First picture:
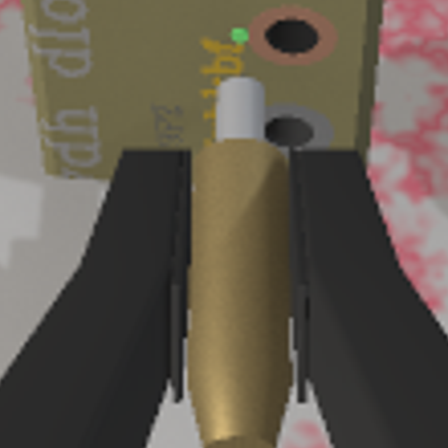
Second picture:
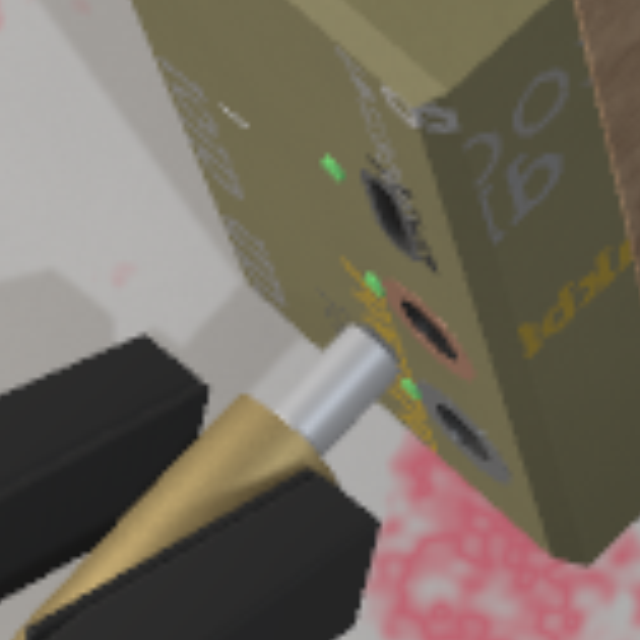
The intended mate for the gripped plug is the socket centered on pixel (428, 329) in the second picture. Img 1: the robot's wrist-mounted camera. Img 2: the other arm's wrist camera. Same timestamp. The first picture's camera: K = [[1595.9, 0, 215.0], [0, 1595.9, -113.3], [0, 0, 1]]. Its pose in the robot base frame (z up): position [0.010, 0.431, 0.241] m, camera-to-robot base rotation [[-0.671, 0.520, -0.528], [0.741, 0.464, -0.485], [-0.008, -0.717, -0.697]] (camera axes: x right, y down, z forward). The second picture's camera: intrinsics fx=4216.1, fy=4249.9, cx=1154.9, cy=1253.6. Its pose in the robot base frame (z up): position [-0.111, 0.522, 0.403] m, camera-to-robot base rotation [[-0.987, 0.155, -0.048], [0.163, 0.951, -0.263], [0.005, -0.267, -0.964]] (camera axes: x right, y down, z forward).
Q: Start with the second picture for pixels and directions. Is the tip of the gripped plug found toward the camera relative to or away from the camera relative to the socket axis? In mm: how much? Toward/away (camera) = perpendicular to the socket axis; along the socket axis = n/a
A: away, 9 mm

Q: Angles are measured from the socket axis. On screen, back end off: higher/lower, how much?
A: Lower, 4°

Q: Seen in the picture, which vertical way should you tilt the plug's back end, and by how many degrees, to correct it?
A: Up, 4°

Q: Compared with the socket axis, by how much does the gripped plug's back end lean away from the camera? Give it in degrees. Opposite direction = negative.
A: 0

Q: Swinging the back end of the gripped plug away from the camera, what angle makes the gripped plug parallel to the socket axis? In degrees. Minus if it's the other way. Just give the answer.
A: 0
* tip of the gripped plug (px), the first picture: (241, 85)
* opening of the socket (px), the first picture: (292, 36)
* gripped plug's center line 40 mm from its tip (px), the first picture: (239, 414)
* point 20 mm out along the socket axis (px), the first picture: (283, 183)
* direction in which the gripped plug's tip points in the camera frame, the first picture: [0.01, -0.71, 0.70]
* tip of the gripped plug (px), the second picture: (380, 343)
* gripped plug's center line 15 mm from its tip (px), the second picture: (254, 478)
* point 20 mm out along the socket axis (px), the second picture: (243, 502)
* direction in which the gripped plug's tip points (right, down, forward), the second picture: [0.63, -0.75, 0.19]
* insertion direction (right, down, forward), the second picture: [0.68, -0.70, 0.20]
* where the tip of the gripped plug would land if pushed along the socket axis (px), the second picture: (394, 330)
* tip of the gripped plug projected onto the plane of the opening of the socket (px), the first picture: (241, 75)

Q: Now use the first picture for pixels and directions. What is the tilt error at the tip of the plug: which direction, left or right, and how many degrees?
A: Left, 4°

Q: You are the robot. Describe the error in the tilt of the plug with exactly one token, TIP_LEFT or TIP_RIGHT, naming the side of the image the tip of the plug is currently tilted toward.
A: TIP_LEFT
